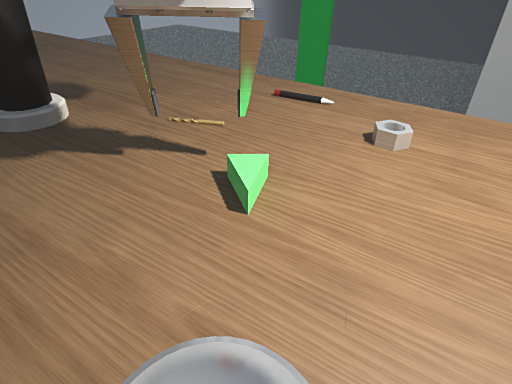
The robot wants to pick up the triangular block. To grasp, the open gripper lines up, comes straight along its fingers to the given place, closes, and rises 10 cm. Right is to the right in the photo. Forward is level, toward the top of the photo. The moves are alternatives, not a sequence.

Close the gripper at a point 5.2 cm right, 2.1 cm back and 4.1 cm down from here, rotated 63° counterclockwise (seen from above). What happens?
A finger hits the triangular block on the way in.

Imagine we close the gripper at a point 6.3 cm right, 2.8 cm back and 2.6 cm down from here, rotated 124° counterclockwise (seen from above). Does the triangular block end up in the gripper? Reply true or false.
false

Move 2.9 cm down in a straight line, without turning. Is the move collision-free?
Yes.

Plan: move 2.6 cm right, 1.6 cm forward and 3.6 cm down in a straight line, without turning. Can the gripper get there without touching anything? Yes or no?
Yes

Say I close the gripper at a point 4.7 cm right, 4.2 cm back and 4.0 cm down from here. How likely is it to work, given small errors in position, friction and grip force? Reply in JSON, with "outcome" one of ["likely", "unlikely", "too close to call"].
{"outcome": "likely"}

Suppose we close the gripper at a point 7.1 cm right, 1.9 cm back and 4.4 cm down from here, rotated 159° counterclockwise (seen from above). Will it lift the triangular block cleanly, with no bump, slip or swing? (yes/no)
no

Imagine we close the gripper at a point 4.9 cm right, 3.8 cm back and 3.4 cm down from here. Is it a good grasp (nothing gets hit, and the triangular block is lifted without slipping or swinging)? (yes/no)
yes

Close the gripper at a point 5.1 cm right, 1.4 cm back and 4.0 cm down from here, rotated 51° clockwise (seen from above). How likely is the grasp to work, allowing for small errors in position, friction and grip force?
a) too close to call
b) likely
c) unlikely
a
